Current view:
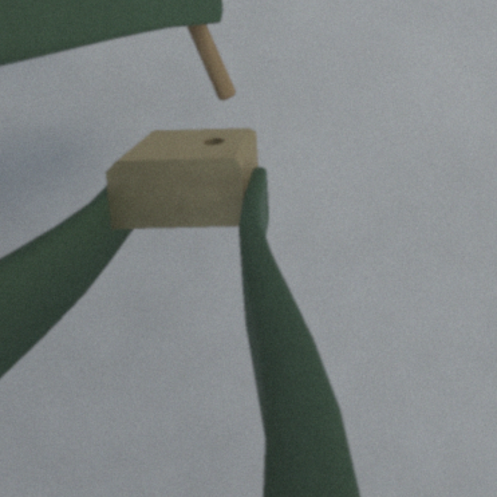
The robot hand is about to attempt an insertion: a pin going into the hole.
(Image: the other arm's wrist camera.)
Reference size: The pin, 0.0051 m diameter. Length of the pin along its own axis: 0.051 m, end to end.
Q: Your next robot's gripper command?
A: Tilt the pin's rear end 19° right and 20° to the near side, pivoting on its tip. Shift the pin 4.4 mm left and 1.2 mm to the near side. Then slide it straight in.
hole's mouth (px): (214, 141)
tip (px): (228, 98)
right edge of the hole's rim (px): (224, 140)
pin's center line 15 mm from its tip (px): (206, 46)
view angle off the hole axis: 72°
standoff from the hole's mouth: 10.9 mm
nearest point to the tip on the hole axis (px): (211, 100)
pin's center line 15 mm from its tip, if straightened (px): (225, 41)
